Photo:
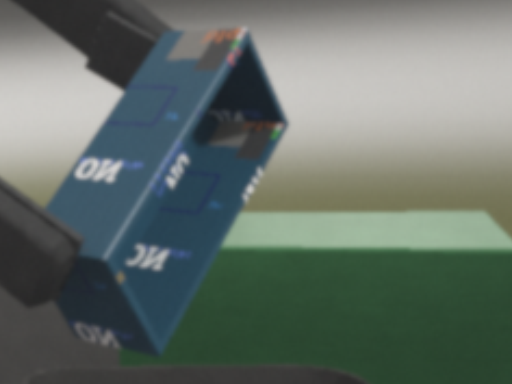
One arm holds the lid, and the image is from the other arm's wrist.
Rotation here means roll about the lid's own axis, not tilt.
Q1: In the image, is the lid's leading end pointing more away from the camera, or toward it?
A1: Toward
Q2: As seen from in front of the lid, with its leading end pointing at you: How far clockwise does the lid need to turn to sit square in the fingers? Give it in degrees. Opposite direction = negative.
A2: +21
